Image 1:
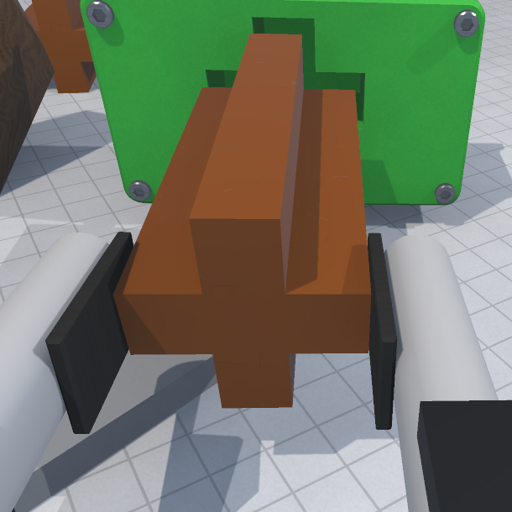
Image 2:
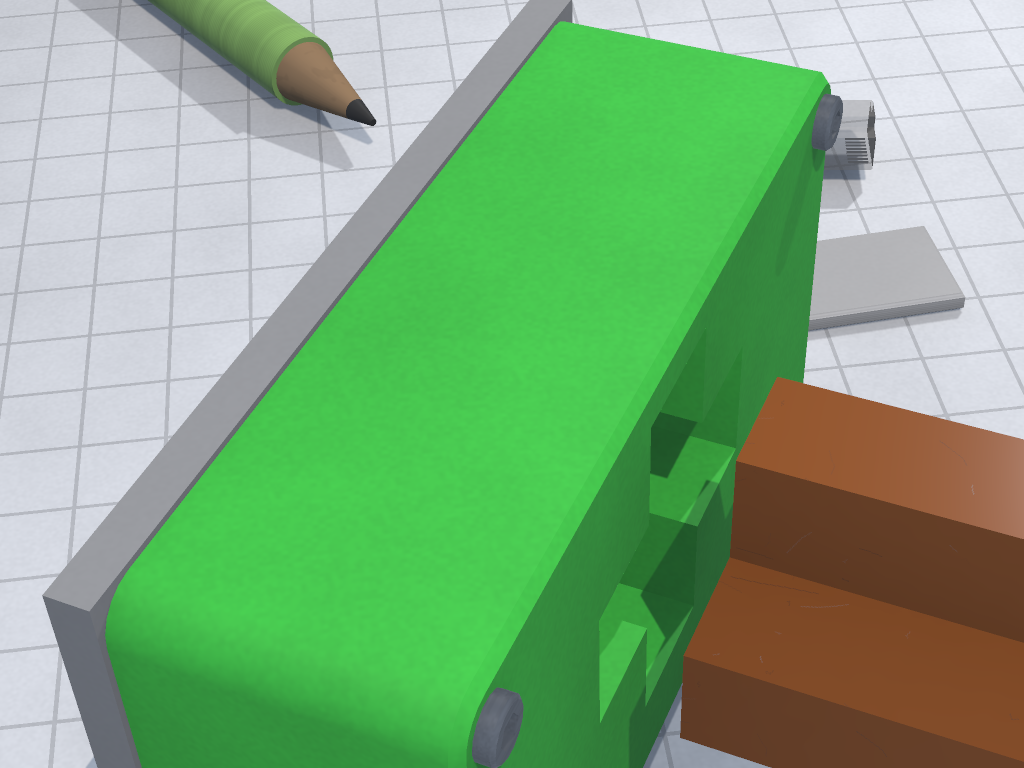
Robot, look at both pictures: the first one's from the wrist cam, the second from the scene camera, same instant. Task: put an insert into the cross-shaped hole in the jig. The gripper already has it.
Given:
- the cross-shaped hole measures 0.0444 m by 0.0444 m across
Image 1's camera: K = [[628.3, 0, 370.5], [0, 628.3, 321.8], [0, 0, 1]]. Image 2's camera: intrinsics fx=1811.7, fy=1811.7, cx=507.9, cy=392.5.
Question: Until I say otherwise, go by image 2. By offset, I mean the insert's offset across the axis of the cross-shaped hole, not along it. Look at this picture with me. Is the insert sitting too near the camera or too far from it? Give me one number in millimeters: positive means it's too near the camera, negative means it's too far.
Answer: +1.0 mm
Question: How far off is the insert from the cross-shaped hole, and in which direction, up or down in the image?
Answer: 1.0 mm down
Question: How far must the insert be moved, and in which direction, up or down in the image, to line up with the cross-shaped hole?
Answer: 1.0 mm up
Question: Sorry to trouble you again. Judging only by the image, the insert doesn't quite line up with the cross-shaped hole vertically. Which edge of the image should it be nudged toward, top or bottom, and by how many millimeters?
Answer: Top, 1.0 mm
